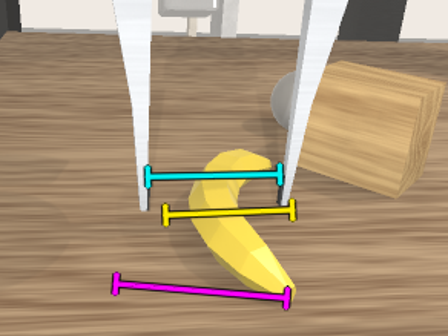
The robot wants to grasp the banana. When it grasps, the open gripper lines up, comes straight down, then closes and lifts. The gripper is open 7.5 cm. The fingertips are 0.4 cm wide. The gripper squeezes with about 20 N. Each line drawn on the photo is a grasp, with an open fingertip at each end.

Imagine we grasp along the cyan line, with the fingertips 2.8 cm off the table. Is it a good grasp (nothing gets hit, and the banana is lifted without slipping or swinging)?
No.
